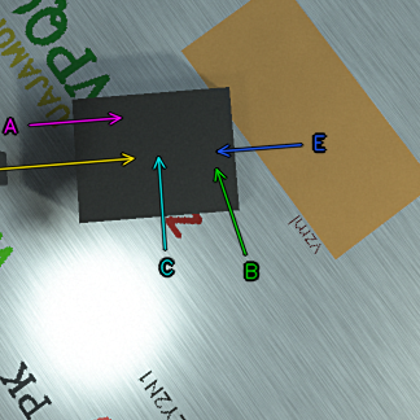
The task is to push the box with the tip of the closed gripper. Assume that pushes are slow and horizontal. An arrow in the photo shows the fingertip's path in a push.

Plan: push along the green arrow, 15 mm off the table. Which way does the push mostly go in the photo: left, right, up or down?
up

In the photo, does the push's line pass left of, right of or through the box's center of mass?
Right of it

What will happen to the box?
It slides, and turns counterclockwise by about 25° (seen from above).
